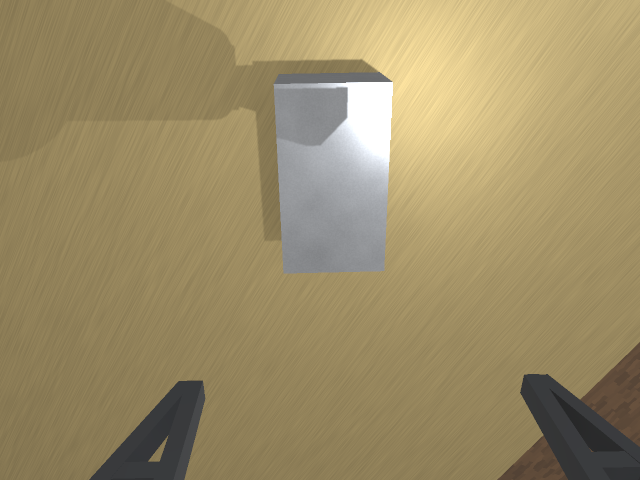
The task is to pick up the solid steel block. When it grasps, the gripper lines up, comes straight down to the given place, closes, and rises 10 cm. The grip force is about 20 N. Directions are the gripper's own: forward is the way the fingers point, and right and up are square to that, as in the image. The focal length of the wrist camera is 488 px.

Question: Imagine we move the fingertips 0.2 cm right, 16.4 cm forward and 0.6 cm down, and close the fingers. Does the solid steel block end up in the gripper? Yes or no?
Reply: Yes
